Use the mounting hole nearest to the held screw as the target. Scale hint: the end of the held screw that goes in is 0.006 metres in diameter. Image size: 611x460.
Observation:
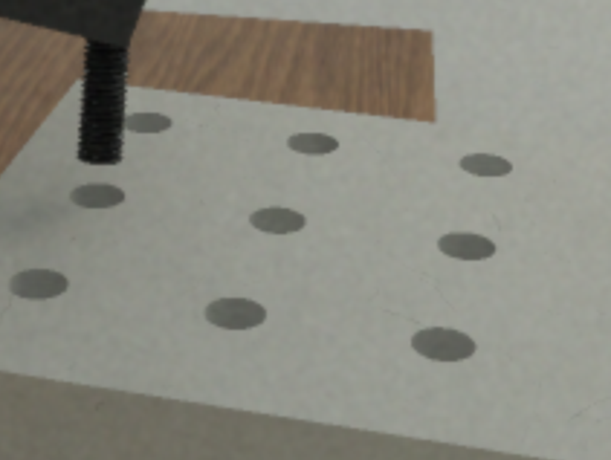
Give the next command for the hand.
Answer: Tilt the held screw's tail end 3° to the left and 10° toward the viewer, pivoting on its tip. Then guide it straight in.
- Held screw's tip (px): (99, 159)
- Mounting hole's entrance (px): (97, 195)
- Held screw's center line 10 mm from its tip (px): (104, 81)
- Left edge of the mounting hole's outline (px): (69, 195)
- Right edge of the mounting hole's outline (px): (125, 195)
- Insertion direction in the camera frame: [-0.02, 0.97, 0.25]
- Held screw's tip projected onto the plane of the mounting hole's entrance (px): (99, 197)
